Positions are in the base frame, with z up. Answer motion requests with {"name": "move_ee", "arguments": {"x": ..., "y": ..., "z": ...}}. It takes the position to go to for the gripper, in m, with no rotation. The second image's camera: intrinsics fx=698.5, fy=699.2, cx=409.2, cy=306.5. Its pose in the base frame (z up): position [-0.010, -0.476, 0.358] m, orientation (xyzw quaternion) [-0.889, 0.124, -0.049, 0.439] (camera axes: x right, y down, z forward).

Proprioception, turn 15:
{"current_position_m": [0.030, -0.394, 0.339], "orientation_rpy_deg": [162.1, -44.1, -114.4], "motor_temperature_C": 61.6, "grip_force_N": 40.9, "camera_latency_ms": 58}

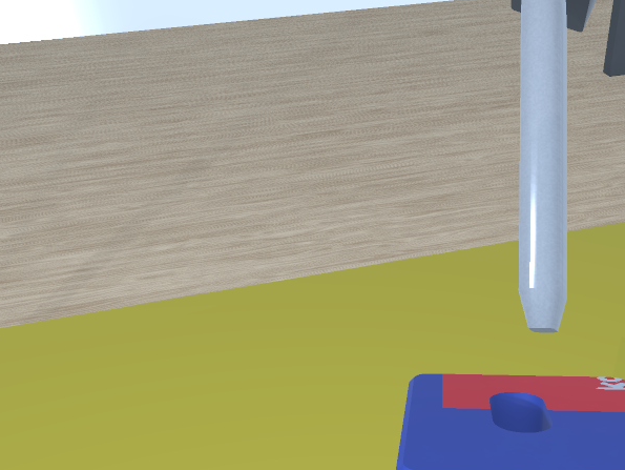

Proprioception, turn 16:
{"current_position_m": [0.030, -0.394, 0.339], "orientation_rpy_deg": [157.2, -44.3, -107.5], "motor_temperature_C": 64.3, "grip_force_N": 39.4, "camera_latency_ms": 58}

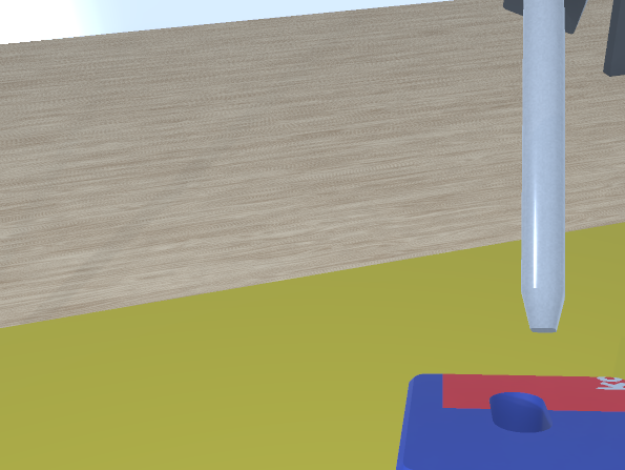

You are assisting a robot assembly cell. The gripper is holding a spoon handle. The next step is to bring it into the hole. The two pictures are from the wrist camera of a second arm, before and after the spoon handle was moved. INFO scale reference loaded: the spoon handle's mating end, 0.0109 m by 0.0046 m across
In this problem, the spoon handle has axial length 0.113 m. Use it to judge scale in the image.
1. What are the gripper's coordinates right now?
[0.030, -0.394, 0.339]
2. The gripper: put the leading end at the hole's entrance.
{"name": "move_ee", "arguments": {"x": 0.027, "y": -0.397, "z": 0.330}}
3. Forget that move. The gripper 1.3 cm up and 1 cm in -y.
{"name": "move_ee", "arguments": {"x": 0.030, "y": -0.404, "z": 0.352}}
